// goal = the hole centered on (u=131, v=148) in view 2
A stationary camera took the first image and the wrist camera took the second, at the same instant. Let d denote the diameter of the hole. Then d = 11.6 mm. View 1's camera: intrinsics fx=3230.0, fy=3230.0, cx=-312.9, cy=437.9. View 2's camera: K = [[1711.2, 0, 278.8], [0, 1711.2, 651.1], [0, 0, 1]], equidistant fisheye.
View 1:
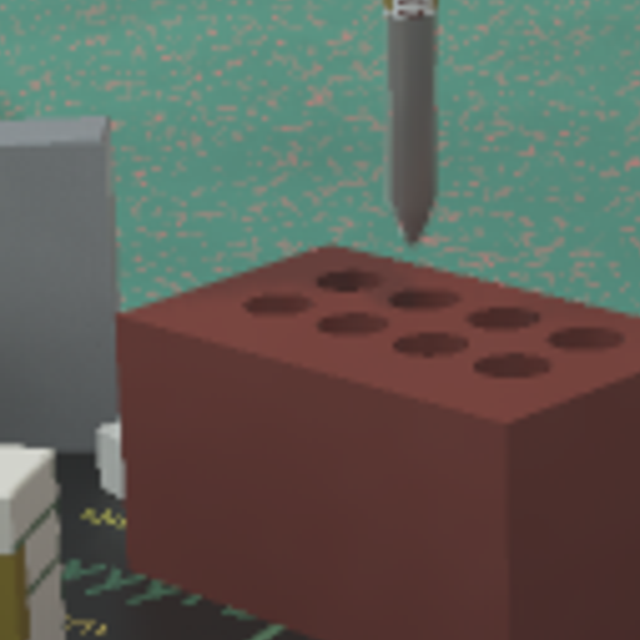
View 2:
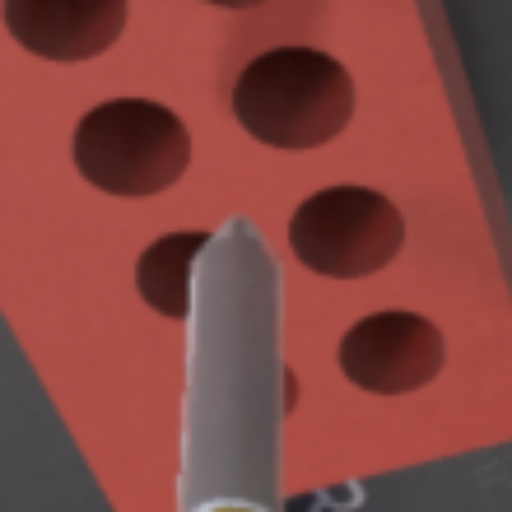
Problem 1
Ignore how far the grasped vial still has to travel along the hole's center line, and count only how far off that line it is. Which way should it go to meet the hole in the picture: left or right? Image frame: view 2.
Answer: Left
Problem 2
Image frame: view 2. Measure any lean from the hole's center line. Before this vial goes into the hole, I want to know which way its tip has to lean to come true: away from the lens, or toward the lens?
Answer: Away from the lens
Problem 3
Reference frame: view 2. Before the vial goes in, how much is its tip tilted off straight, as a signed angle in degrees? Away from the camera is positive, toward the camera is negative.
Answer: -3.1°
